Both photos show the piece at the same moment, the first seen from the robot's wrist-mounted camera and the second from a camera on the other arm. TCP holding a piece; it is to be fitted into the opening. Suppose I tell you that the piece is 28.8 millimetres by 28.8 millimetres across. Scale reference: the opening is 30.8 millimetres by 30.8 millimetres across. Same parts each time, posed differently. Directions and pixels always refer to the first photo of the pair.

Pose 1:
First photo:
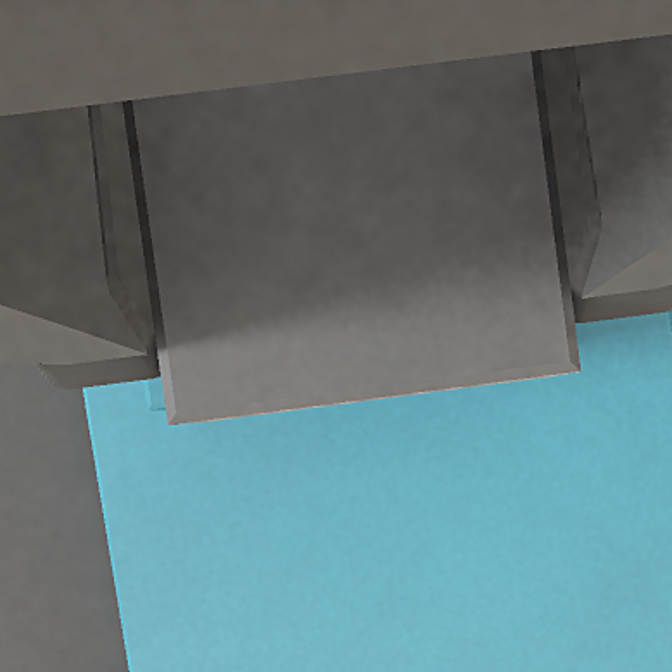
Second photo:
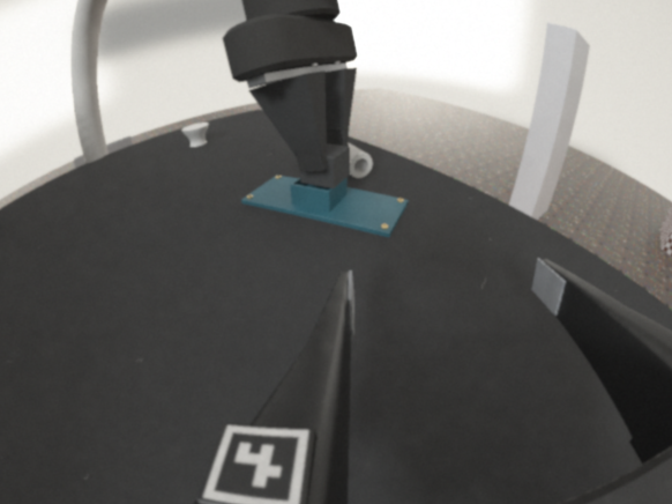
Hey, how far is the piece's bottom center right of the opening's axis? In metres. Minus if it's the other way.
0.0028

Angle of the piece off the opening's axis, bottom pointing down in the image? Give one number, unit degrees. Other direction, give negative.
0

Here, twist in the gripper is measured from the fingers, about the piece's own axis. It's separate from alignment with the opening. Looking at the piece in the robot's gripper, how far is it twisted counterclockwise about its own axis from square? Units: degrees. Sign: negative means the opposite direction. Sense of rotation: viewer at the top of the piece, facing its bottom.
0

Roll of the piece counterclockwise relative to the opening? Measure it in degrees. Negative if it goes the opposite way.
-1

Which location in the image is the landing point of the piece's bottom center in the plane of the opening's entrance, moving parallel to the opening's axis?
(352, 227)

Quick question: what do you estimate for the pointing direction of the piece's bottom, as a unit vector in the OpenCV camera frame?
[-0.05, -0.05, 1.00]

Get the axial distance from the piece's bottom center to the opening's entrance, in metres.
0.0002 m

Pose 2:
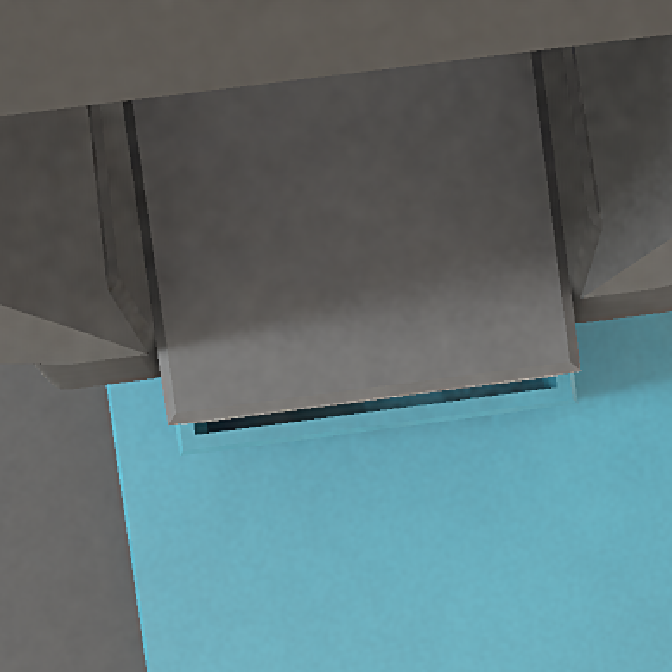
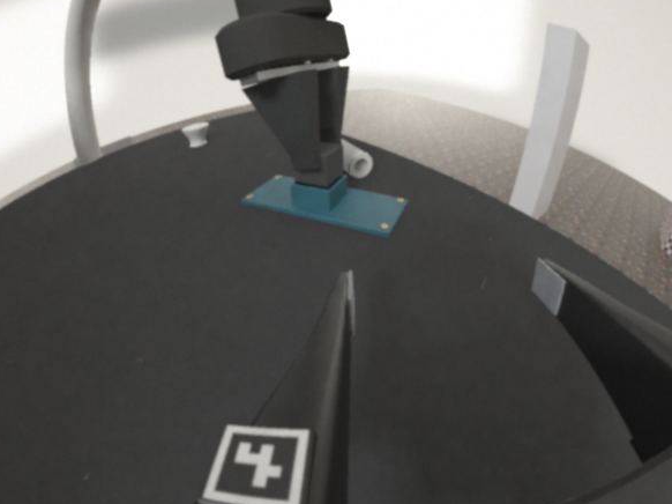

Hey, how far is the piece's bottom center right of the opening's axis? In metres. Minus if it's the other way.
0.0000

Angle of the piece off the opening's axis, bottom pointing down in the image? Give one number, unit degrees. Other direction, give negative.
0

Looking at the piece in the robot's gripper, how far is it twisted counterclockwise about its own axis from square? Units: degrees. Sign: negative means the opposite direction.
0

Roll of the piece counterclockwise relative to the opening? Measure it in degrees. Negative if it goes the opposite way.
0

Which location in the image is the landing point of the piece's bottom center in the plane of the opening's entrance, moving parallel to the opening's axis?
(352, 229)

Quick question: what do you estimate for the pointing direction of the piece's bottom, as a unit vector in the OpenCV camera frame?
[-0.05, -0.05, 1.00]

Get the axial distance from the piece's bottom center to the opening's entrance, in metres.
0.0017 m

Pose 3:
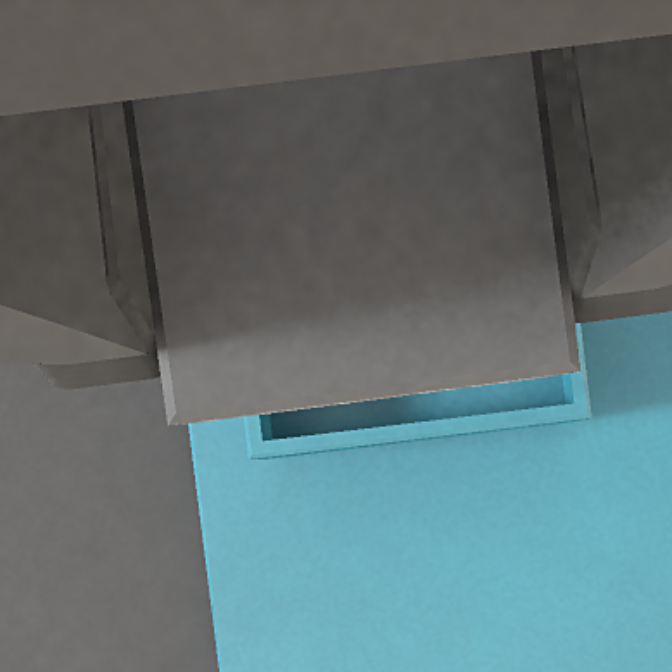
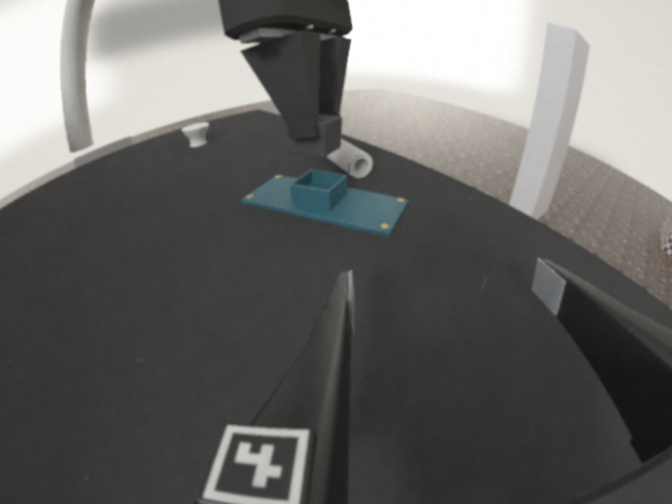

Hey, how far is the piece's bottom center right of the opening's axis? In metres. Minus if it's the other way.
-0.0033

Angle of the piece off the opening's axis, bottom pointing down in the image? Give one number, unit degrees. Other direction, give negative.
-2

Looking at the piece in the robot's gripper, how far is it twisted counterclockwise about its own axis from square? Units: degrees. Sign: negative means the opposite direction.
0

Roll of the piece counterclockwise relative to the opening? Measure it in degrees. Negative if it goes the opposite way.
1

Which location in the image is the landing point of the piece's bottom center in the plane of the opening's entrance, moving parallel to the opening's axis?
(365, 262)

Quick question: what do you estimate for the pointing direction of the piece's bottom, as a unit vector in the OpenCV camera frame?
[-0.05, -0.05, 1.00]

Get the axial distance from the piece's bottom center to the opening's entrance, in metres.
0.0258 m

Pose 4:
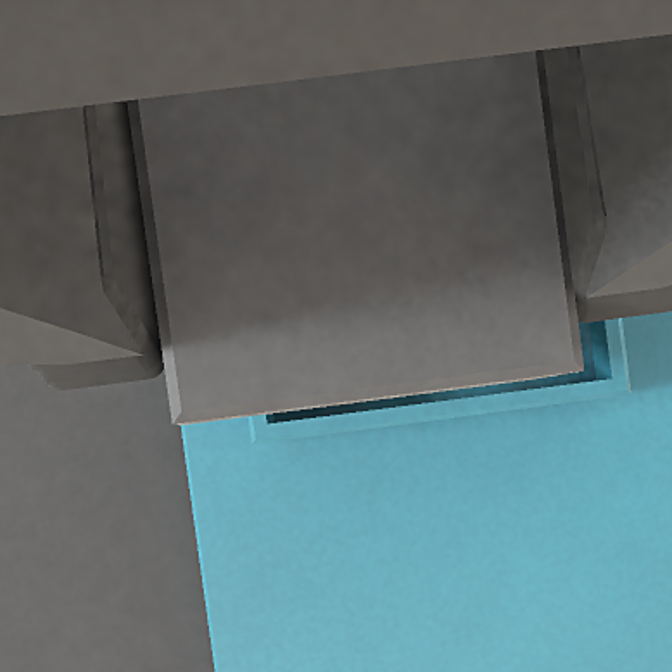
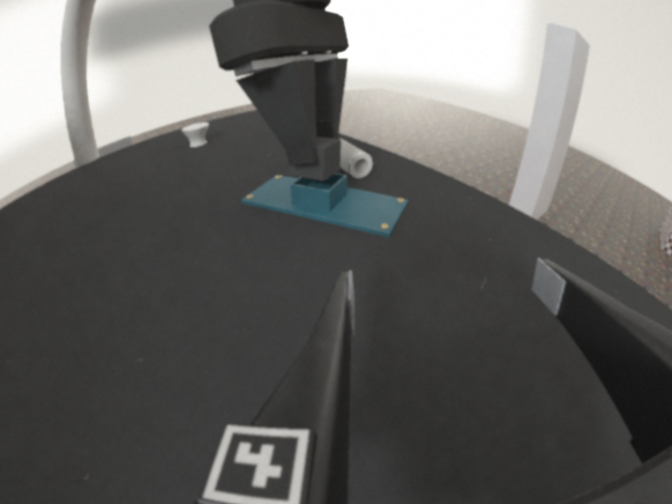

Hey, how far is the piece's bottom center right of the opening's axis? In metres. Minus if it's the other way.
-0.0069

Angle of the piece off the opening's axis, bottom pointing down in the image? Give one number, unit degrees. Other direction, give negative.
0

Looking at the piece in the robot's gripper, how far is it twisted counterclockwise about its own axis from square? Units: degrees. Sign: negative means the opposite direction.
0

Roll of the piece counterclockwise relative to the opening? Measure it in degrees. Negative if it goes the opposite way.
0

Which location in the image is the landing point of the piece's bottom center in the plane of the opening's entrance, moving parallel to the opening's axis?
(338, 240)

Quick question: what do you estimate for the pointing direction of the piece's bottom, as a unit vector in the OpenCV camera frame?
[-0.12, -0.04, 0.99]

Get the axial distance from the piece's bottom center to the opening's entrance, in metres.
0.0086 m

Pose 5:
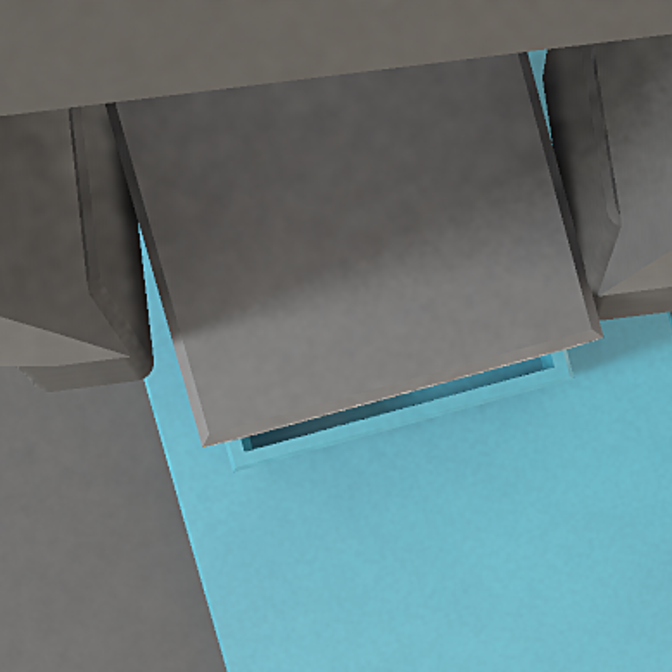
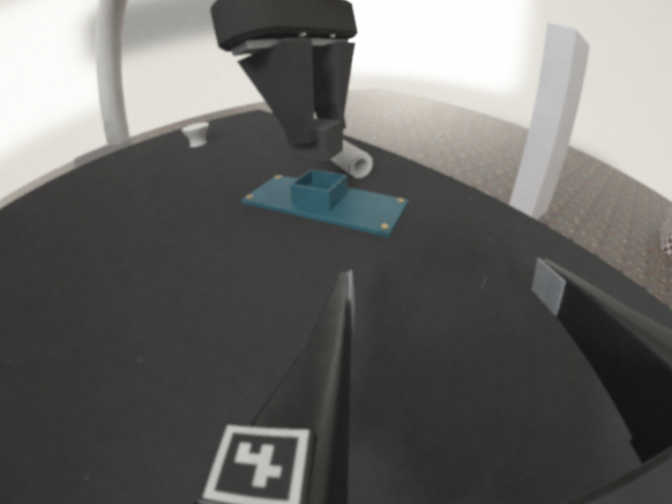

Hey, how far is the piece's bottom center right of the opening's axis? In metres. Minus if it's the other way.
-0.0001

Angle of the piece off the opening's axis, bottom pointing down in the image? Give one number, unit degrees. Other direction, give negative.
0

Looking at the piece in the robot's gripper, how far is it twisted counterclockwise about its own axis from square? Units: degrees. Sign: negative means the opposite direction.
8

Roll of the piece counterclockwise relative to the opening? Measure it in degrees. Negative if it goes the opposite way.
0

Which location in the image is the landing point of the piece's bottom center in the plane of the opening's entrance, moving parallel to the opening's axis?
(356, 250)

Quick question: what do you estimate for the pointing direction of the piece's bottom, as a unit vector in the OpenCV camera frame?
[-0.05, -0.05, 1.00]

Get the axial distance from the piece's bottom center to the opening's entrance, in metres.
0.0213 m

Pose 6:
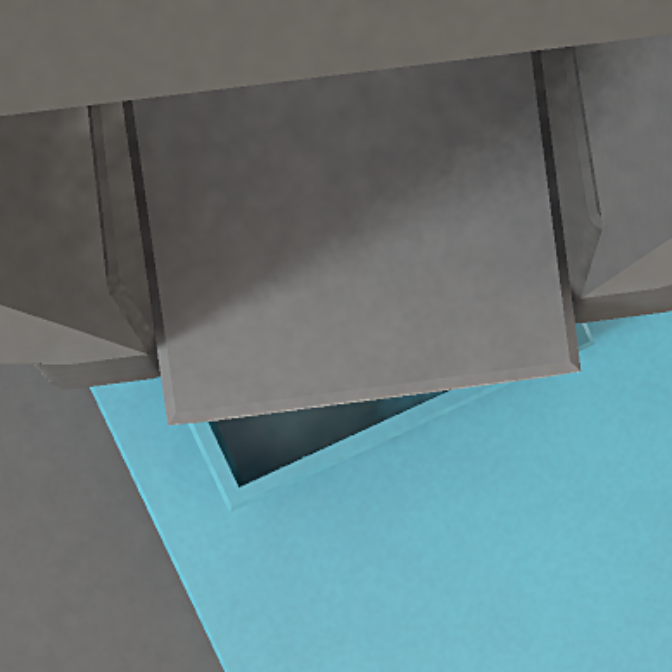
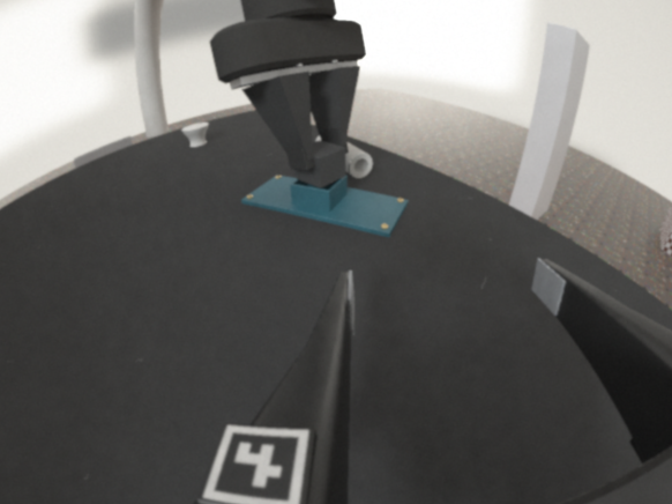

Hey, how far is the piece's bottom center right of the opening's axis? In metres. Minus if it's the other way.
0.0020

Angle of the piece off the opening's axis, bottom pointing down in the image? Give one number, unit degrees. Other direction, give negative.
-1

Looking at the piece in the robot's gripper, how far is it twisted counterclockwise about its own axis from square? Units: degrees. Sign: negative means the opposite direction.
0

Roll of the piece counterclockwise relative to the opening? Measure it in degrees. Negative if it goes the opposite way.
-17

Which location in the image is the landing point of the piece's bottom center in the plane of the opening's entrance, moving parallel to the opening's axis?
(352, 227)

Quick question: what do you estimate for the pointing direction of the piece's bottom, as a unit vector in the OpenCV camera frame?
[-0.05, -0.05, 1.00]

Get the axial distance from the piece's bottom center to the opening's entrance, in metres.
0.0008 m
